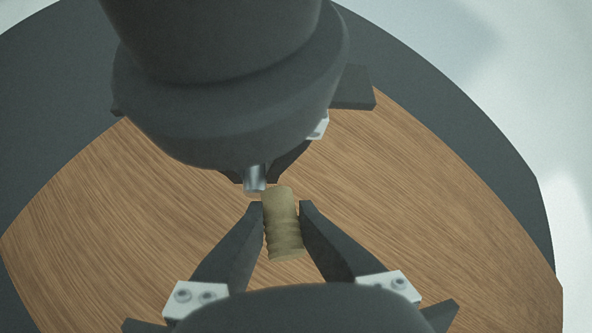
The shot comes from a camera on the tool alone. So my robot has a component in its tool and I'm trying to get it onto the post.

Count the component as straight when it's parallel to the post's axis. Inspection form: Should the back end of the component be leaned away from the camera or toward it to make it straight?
The back end should be leaned 8° away from the camera.

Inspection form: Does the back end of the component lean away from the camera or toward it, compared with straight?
The back end leans 8° toward the camera.

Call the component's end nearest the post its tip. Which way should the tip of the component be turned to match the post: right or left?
Right

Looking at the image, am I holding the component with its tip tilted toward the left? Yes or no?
Yes

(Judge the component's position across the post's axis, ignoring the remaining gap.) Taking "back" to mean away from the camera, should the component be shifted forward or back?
back

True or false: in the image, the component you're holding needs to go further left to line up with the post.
True
